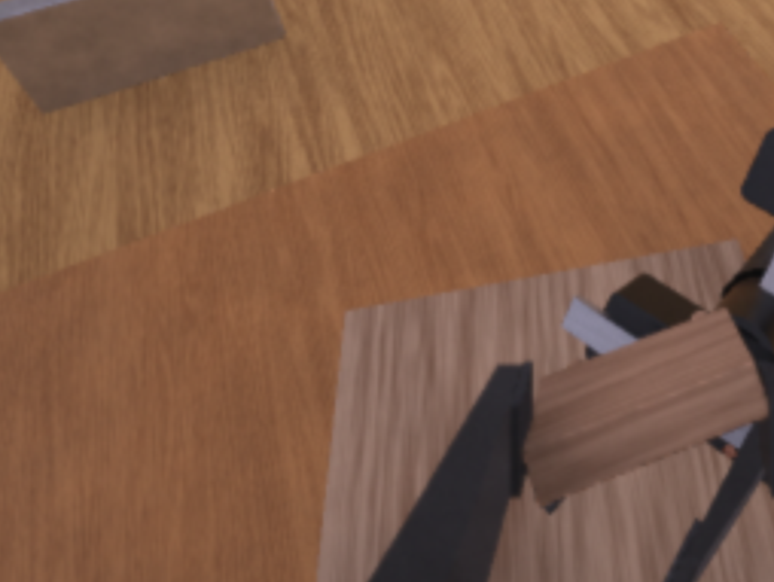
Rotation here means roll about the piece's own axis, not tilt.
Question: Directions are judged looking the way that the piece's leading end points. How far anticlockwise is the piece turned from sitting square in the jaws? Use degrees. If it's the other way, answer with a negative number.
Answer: 20

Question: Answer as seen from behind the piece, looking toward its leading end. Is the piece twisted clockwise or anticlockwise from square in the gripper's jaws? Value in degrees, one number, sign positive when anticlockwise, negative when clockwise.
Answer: 20

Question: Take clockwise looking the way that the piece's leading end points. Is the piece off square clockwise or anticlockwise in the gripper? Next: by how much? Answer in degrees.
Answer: anticlockwise, 20°
